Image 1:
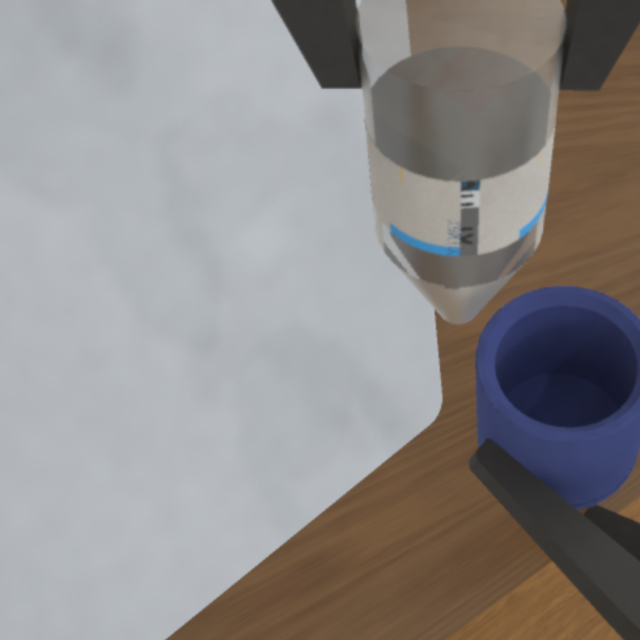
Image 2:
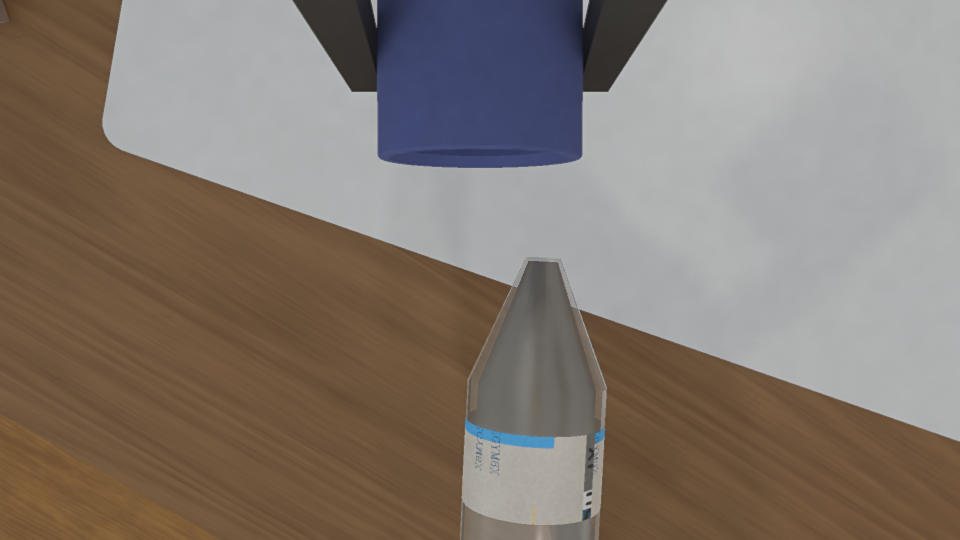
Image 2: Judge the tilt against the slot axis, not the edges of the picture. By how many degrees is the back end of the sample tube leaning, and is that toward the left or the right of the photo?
3°, toward the left.

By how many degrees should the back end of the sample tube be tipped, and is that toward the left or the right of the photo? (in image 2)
3°, toward the right.

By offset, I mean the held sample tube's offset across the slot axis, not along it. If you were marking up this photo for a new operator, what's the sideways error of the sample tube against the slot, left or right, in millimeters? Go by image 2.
Right, 11.8 mm

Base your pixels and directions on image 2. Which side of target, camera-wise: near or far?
Far.

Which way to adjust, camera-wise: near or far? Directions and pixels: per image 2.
Near.

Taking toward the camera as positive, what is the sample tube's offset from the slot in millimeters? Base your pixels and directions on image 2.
-17.1 mm
